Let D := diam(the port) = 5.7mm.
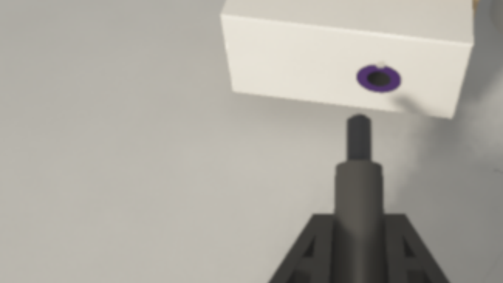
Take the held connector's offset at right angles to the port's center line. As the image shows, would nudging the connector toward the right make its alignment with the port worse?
No
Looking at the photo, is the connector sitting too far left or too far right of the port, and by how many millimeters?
Too far left, 3.3 mm
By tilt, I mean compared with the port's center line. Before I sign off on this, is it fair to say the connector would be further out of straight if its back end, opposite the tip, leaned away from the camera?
Yes
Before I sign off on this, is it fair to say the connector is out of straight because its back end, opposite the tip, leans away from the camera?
Yes
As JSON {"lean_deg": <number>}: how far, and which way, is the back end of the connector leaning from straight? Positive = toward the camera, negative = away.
{"lean_deg": -12}
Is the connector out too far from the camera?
No
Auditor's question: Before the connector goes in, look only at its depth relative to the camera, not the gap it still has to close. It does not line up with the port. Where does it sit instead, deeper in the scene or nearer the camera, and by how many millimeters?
Nearer the camera, 1.6 mm
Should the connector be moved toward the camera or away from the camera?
away from the camera
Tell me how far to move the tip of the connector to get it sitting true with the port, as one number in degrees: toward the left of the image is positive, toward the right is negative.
-7°
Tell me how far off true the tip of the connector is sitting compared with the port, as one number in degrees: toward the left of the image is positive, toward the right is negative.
7°
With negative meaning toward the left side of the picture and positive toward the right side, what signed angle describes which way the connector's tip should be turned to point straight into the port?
+7°
